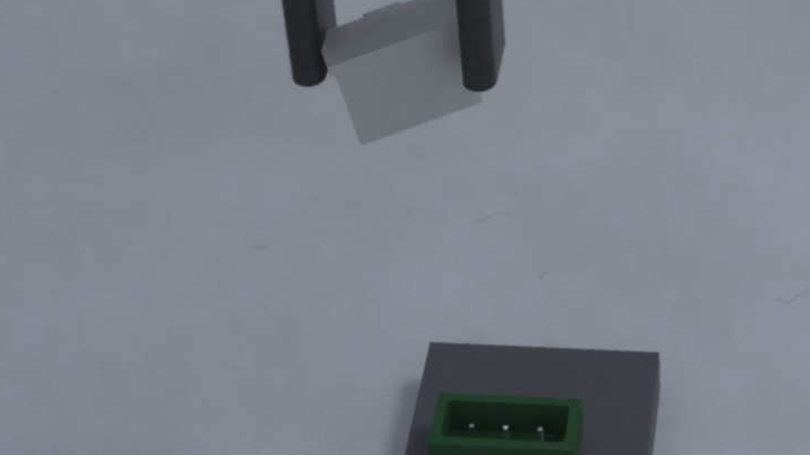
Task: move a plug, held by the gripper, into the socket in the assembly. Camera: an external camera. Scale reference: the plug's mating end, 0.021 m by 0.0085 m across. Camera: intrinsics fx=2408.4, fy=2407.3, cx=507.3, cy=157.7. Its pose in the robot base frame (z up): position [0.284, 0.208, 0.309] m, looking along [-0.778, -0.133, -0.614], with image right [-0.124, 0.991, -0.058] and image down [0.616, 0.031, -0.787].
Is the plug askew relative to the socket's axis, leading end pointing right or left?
Right
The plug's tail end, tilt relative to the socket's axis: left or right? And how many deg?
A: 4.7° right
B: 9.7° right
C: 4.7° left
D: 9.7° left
D
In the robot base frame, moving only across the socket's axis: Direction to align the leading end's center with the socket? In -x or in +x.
+x
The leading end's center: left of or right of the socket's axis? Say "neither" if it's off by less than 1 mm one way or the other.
Left
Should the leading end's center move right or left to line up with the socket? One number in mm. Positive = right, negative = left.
+10
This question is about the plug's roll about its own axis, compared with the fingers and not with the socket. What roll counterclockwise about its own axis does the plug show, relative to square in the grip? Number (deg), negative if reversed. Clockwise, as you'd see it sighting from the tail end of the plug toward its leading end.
+23.1
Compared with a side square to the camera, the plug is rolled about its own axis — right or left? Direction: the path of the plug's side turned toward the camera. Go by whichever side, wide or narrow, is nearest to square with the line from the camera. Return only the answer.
Right
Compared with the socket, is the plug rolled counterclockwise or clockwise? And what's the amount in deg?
Counterclockwise, 22.6°
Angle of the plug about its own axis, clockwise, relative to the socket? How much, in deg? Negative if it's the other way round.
-22.6
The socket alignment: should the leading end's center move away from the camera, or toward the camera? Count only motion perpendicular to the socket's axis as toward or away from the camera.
Toward
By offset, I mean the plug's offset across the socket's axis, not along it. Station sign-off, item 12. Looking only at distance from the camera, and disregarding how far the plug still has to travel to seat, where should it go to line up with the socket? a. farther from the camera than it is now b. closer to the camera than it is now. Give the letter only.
b
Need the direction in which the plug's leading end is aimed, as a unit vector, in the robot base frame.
[-0.10, 0.15, -0.98]
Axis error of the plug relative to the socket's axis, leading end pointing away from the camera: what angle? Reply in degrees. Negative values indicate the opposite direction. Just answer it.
+4.1
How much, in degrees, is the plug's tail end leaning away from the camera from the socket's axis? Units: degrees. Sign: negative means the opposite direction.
-4.1
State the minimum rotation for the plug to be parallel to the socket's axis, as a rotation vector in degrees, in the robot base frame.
[-9, -6, 0]
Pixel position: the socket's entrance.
(505, 421)
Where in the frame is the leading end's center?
(417, 109)
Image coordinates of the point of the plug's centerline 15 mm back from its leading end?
(393, 39)
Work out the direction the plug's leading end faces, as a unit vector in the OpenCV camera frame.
[0.22, 0.72, 0.66]
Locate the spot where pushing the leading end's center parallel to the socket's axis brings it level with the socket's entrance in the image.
(445, 388)
